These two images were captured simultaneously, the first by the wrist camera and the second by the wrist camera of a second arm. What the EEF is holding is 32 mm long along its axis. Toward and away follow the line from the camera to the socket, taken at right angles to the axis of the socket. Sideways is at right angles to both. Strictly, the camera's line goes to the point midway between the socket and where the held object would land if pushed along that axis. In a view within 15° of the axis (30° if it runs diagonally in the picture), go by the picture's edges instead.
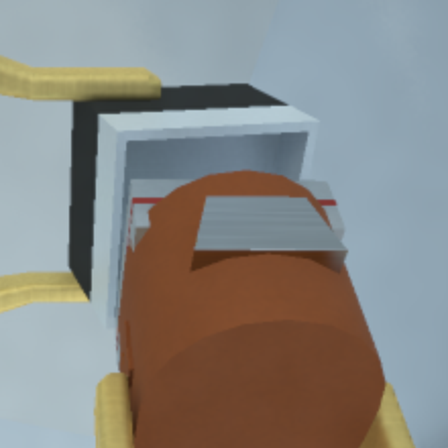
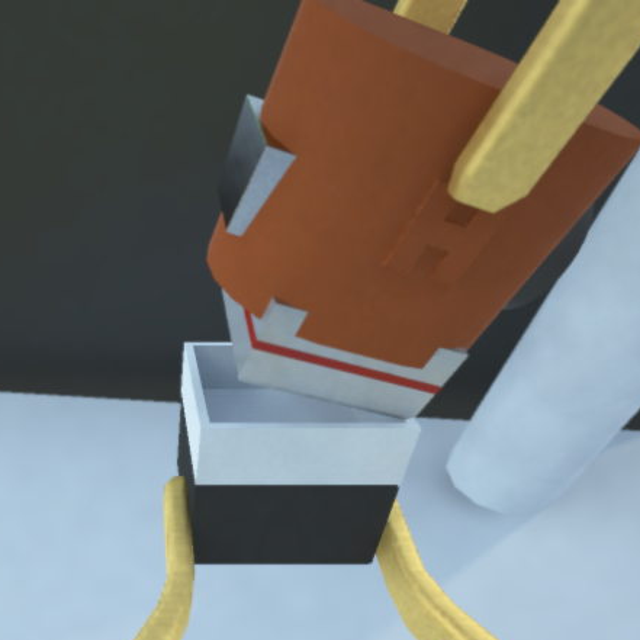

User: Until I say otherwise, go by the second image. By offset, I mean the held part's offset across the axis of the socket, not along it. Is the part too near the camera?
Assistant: Yes

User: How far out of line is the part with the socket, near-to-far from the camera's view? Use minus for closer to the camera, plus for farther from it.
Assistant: -1.0 mm

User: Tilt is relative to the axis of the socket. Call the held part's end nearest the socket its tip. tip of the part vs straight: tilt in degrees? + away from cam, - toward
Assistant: +7°

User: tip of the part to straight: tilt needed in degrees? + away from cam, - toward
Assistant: -7°

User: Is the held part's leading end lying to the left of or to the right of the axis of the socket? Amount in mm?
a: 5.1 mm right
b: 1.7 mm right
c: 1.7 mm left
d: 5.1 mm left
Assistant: b

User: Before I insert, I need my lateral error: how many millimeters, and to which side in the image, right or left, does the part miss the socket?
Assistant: 1.7 mm, right

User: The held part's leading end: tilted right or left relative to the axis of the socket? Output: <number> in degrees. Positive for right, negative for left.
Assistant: -18

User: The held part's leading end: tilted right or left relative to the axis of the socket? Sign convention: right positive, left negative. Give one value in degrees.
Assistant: -18
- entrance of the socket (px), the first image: [207, 230]
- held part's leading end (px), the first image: [210, 255]
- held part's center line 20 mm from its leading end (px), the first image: [232, 361]
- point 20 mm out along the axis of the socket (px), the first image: [269, 290]
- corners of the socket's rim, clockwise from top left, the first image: [126, 141], [308, 131], [275, 305], [114, 320]
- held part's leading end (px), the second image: [306, 347]
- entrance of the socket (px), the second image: [287, 379]
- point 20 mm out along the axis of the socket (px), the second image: [316, 226]
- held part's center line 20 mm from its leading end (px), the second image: [397, 194]
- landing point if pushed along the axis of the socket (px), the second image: [299, 384]
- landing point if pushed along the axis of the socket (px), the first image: [195, 240]

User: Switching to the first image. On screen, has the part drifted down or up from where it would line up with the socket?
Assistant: Down

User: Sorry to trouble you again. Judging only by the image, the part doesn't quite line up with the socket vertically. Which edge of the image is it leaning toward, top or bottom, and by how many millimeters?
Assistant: Bottom, 2.0 mm
